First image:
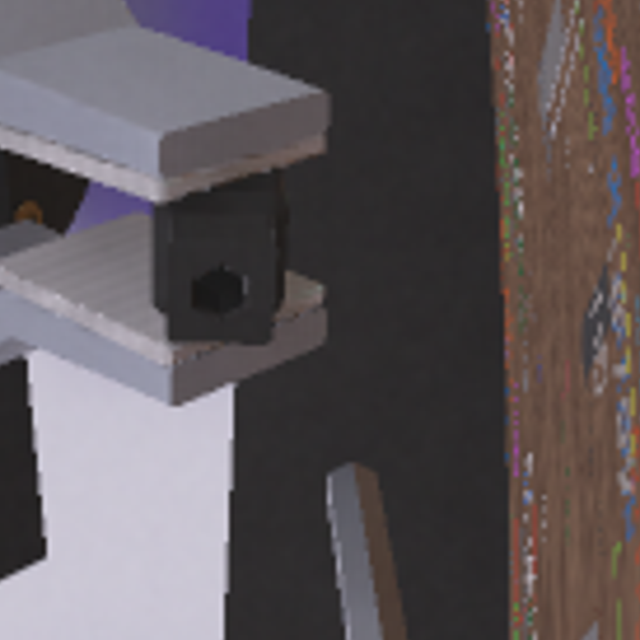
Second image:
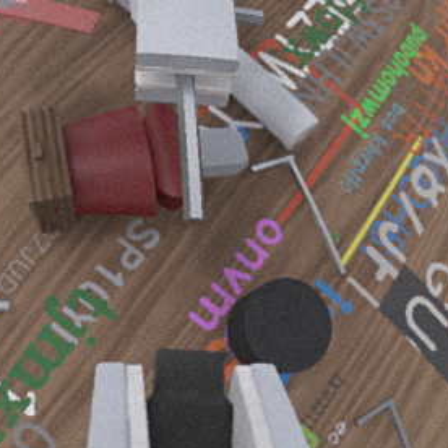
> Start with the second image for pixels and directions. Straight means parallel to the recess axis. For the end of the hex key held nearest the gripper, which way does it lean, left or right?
left
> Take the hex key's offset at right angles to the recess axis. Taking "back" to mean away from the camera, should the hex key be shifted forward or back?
forward
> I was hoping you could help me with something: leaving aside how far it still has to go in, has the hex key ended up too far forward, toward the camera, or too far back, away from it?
back
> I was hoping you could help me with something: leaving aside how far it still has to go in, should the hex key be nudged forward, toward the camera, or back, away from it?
forward
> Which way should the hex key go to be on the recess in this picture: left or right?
left
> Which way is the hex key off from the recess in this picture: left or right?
right
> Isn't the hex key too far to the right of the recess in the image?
Yes
